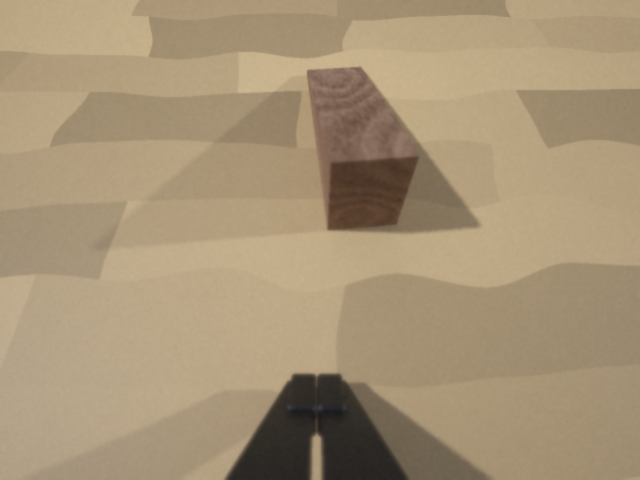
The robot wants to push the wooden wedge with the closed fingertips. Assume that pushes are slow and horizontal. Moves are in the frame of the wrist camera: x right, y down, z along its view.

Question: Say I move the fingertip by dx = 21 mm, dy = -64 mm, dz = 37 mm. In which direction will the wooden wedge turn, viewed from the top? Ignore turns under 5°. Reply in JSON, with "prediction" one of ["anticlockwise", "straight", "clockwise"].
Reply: {"prediction": "anticlockwise"}

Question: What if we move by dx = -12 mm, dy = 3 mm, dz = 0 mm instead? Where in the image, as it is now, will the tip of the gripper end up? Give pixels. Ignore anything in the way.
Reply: [271, 397]
